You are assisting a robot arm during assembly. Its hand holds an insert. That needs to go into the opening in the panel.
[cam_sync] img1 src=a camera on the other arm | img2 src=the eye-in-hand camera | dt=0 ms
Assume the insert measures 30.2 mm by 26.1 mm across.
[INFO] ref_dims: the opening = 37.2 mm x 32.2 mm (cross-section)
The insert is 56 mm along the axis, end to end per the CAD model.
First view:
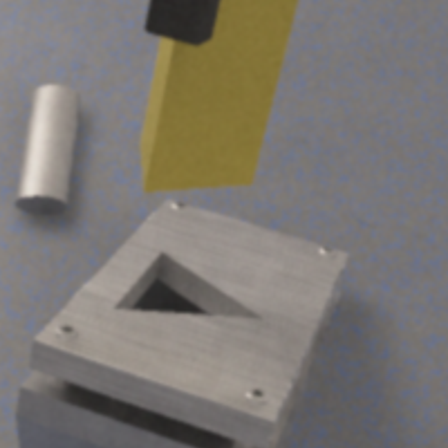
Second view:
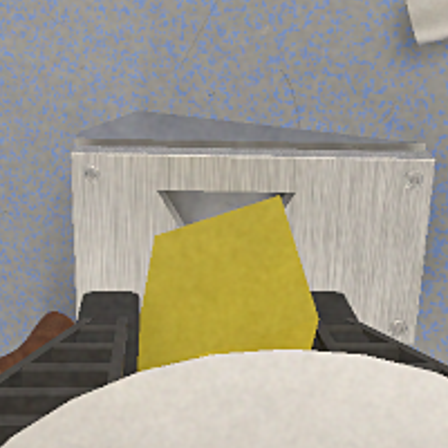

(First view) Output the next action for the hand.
Twist the insert 21° clockwise, as seen from its back end. Move the insert 6.3 mm right. Then slide it straight in.
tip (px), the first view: x=178, y=173
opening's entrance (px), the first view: x=180, y=291
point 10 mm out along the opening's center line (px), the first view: x=188, y=255
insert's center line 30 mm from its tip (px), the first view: x=206, y=45
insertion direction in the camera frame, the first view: [-0.18, 0.85, 0.49]
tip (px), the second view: x=228, y=249
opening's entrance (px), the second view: x=224, y=228
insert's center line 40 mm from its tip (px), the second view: x=236, y=339
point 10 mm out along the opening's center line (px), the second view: x=225, y=242
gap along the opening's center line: 29.1 mm
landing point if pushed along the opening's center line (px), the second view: x=225, y=206
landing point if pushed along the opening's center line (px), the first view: x=155, y=283
